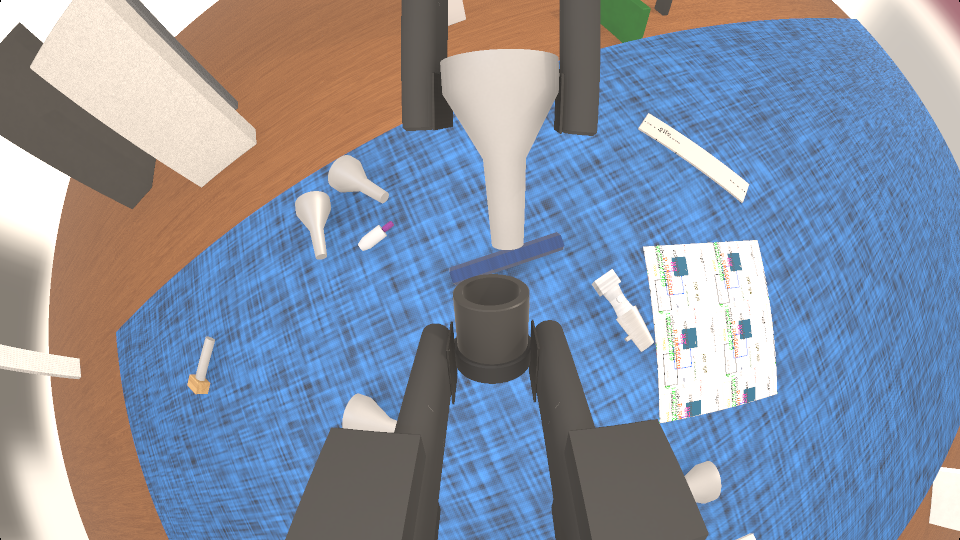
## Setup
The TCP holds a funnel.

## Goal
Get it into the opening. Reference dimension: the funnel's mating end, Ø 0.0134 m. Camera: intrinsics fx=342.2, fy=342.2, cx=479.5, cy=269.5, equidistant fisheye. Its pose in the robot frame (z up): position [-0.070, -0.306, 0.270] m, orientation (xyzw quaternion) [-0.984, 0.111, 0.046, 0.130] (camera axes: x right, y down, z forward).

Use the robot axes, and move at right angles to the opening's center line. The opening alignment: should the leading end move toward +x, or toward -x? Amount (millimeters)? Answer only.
6.3 mm -x

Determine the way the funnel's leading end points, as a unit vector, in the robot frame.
[-0.18, -0.74, -0.65]

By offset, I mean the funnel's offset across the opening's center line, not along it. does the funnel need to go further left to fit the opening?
yes

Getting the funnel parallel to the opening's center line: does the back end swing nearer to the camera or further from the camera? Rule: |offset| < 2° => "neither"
neither

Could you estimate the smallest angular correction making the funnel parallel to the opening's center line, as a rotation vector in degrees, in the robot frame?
[-1, 1, -1]

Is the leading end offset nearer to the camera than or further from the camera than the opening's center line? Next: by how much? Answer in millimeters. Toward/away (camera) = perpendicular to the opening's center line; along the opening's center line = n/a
7.8 mm further

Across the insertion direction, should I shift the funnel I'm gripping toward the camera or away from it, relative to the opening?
I should shift it toward the camera.
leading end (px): (507, 243)
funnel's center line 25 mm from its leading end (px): (504, 170)
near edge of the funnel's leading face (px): (508, 250)
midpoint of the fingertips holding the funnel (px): (499, 128)

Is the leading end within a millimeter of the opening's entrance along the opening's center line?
no
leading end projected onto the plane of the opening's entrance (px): (507, 279)
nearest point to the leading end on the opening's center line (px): (490, 253)
